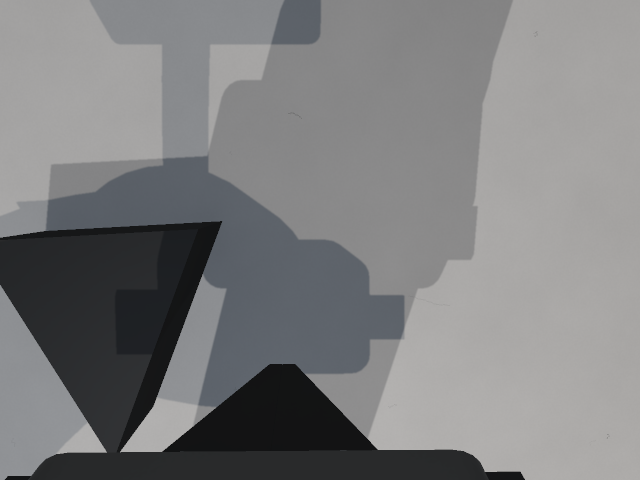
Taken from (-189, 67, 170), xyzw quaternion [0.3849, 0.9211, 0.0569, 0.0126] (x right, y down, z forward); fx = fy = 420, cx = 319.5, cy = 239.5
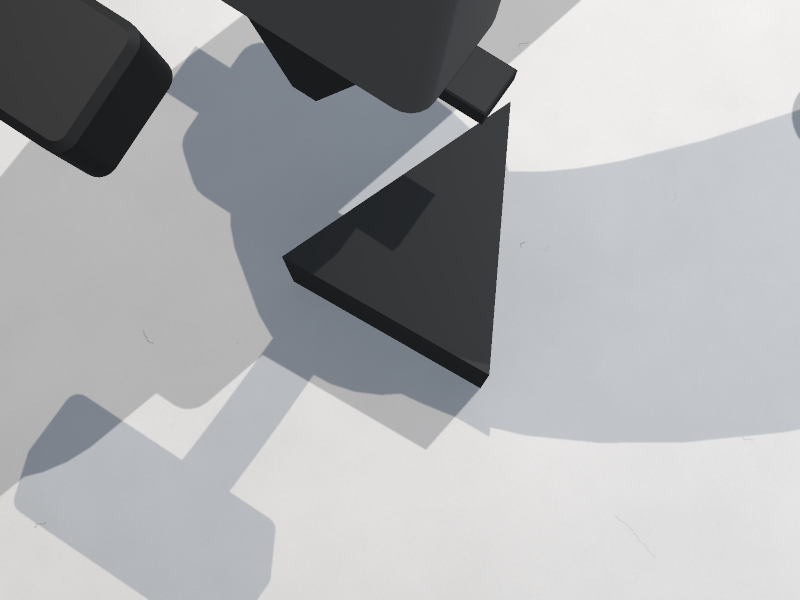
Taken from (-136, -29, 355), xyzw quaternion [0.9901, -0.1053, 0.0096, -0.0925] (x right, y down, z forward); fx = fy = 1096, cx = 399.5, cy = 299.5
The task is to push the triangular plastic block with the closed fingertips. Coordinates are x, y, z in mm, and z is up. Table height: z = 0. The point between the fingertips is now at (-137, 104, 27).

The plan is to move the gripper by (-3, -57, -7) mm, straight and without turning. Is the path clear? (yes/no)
no
